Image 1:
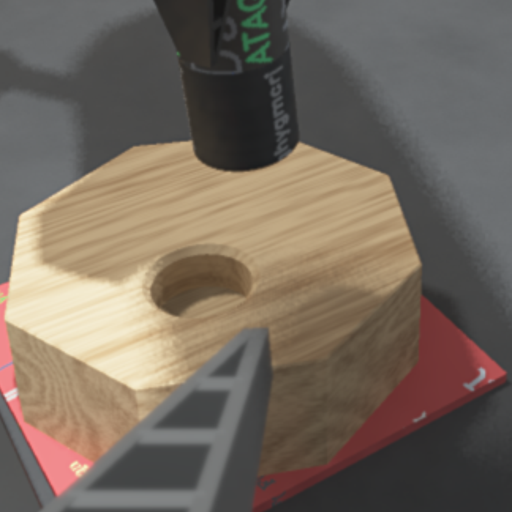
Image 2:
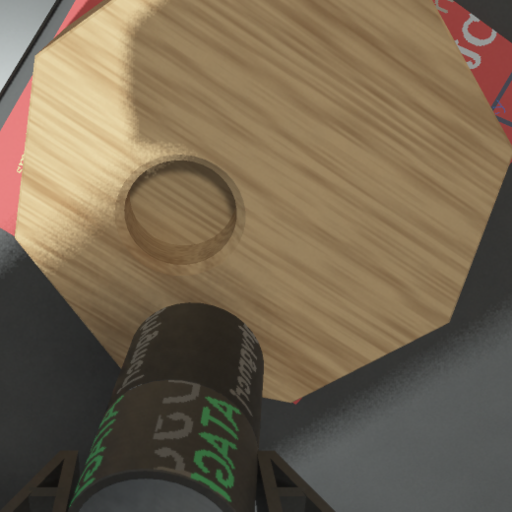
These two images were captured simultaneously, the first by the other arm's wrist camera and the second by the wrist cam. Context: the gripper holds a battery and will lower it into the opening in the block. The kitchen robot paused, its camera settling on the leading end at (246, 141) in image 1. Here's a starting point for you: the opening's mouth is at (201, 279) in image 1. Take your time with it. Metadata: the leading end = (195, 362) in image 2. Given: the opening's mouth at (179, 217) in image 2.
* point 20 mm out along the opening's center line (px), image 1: (196, 217)
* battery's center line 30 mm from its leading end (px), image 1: (232, 36)
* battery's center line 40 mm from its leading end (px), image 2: (166, 500)
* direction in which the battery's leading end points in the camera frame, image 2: [0.14, -0.38, 0.92]
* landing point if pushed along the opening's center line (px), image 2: (202, 265)
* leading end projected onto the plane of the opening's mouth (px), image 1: (253, 278)
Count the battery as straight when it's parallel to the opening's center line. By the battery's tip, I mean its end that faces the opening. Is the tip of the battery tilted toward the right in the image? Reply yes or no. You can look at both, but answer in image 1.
yes
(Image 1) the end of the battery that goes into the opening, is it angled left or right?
right
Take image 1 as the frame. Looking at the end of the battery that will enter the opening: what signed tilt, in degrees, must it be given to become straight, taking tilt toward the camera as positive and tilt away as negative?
2.3°
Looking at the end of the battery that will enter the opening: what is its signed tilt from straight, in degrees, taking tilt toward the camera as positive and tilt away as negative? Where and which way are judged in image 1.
-2.3°
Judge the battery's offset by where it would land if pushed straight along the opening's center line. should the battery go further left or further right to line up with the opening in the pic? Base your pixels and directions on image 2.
further left
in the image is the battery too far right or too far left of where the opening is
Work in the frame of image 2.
too far right
